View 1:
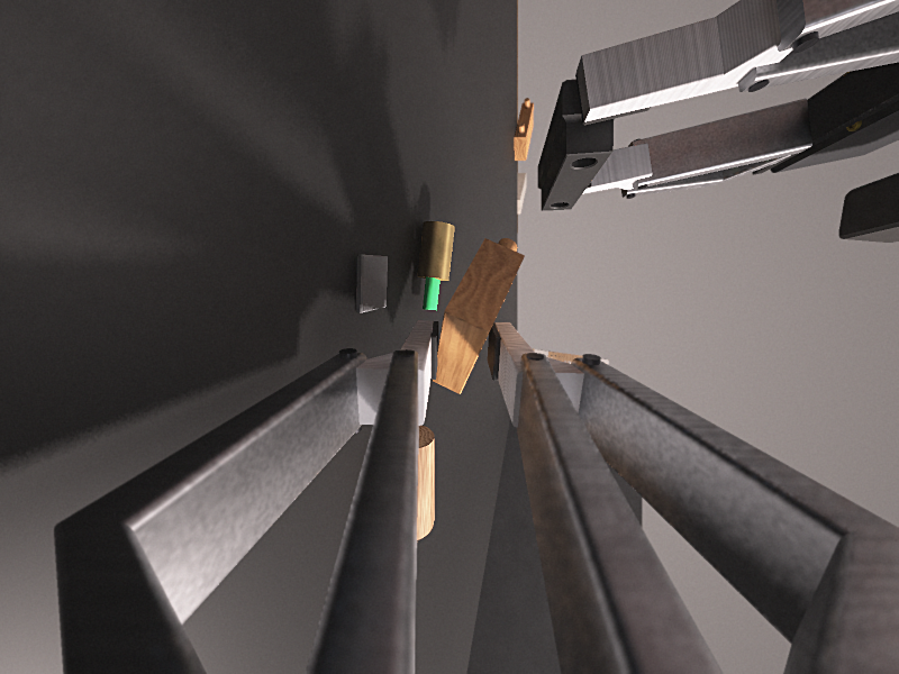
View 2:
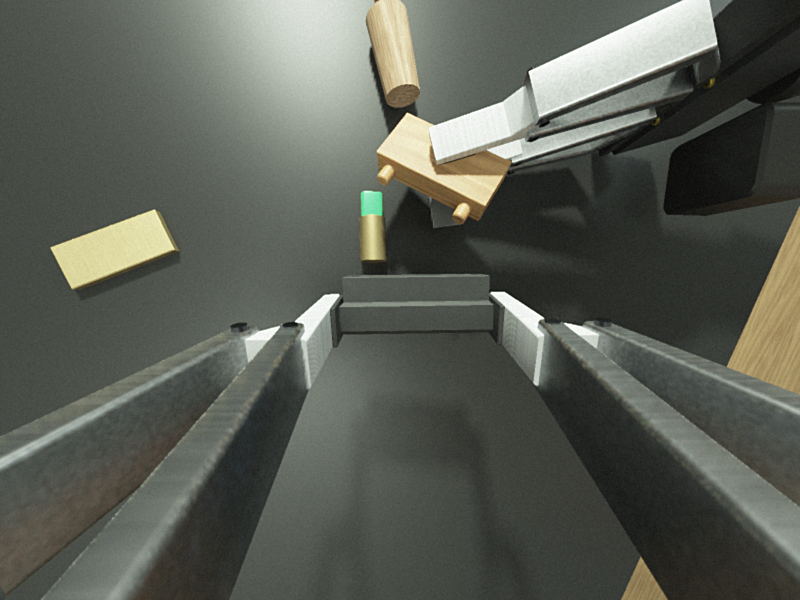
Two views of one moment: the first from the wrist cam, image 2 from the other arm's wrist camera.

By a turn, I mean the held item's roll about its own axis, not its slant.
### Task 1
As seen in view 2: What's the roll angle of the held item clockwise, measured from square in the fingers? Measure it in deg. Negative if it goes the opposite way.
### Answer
-6
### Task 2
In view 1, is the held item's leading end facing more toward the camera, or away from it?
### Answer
away
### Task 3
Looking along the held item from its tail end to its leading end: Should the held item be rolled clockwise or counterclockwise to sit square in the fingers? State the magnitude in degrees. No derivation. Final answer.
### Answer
6° counterclockwise
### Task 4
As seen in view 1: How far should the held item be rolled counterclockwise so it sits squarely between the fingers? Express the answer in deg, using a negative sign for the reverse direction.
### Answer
6
